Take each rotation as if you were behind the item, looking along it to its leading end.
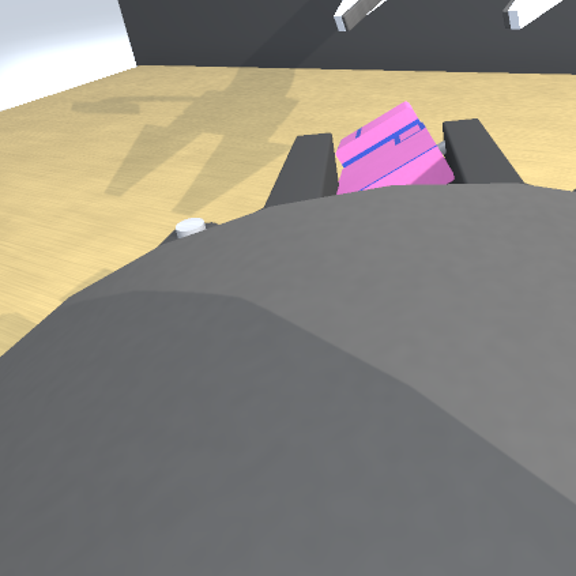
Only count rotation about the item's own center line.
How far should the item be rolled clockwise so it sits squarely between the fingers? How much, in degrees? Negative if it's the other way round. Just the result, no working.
25.5
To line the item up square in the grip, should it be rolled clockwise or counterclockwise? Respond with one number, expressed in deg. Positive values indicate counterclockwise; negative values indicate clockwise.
-25.5
